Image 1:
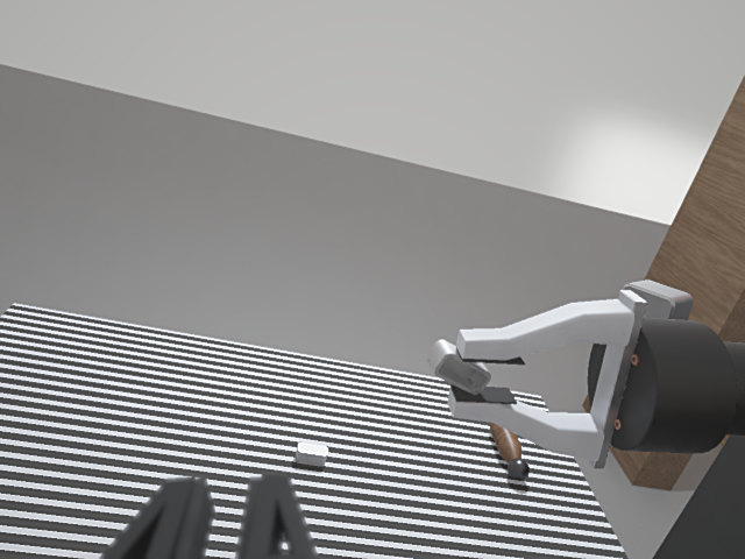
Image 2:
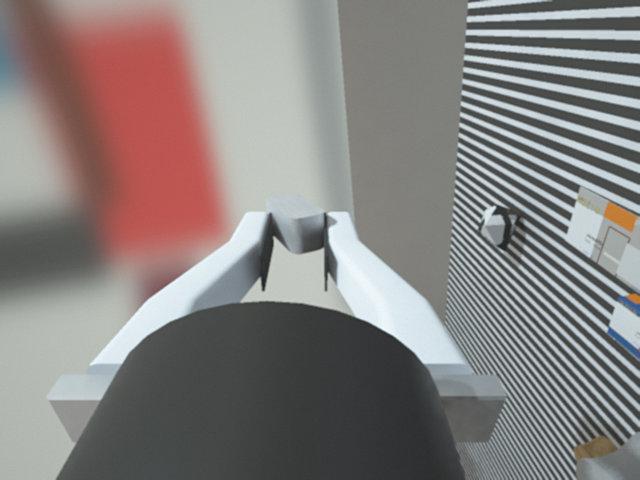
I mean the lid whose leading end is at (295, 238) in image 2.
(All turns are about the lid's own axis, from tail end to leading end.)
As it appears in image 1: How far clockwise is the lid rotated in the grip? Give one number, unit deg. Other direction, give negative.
27
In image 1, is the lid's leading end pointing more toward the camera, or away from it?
Toward
